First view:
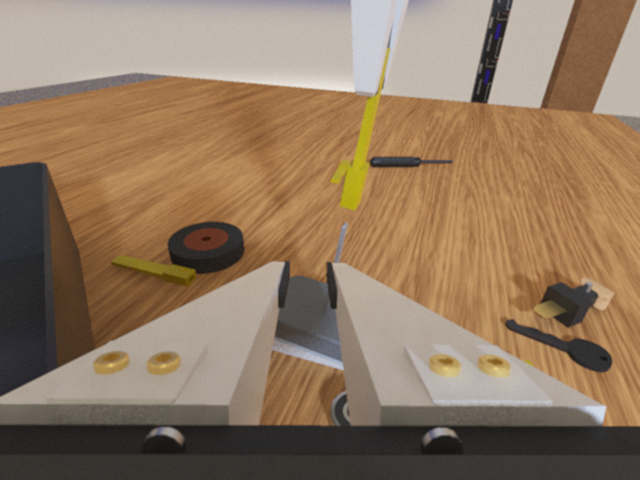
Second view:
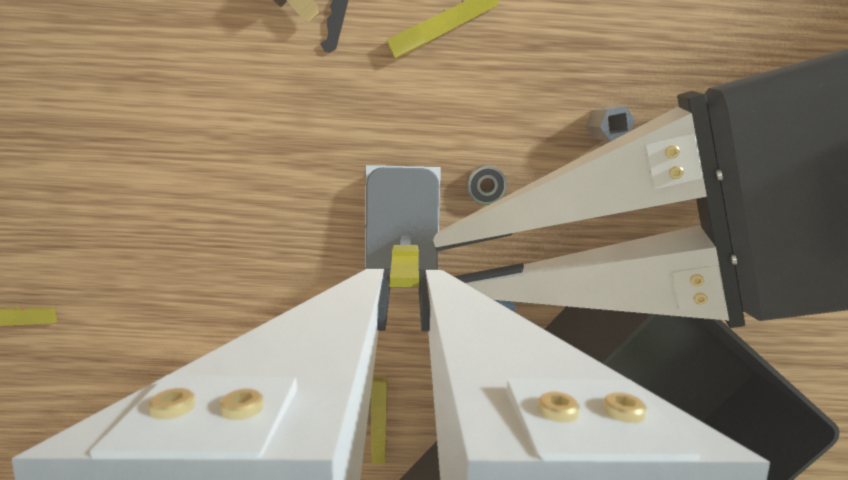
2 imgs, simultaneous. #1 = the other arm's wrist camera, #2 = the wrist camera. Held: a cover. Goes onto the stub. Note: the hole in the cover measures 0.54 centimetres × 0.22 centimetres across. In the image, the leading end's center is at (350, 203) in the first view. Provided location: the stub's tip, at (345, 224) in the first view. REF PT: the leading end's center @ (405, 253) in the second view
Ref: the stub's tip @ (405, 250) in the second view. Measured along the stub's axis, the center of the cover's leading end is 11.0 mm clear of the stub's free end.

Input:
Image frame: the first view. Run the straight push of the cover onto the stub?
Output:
Yes. It's lined up and straight, so slide it straight on.

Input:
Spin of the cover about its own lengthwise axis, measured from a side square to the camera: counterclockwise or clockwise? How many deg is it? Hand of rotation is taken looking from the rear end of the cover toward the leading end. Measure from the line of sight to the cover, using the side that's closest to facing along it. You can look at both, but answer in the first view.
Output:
clockwise, 8.9°

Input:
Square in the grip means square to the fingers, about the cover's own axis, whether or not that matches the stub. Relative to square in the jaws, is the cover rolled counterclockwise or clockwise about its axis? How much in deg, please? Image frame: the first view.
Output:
0.0°
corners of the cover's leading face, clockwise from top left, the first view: (345, 197), (360, 201), (355, 211), (339, 206)
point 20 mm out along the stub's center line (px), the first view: (353, 185)
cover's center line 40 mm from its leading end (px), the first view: (370, 112)
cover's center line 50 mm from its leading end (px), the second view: (404, 274)
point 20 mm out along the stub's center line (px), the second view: (405, 256)
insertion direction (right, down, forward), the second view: [-0.03, -0.11, 0.99]
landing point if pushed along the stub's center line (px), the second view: (405, 249)
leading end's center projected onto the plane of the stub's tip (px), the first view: (345, 224)

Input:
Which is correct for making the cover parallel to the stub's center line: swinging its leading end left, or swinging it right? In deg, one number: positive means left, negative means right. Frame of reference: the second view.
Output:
0.2
